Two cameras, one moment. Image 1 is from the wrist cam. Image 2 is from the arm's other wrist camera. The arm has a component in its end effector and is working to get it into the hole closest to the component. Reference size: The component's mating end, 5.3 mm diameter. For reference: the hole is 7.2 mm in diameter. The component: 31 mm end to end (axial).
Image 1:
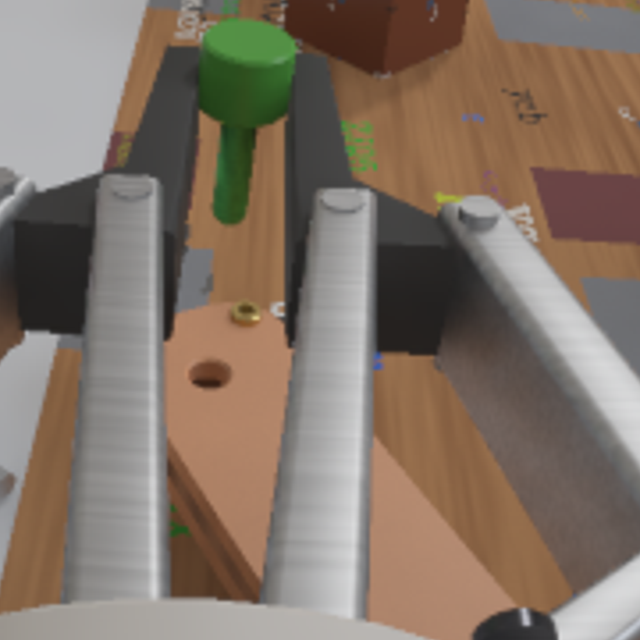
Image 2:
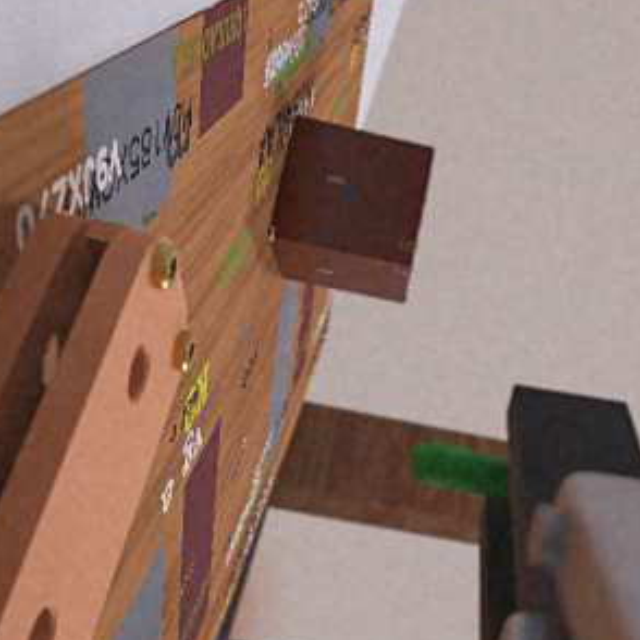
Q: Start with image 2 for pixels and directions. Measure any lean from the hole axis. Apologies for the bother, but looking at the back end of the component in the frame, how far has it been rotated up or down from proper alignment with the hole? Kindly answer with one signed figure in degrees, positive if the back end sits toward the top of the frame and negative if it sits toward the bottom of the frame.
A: -2.4°
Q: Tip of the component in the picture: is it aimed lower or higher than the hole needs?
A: higher
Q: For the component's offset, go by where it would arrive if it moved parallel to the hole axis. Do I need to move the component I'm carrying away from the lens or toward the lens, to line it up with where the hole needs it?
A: I need to move it away from the lens.
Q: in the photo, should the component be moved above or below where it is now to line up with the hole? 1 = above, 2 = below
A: 1
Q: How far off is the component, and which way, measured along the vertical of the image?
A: 4.0 mm toward the bottom
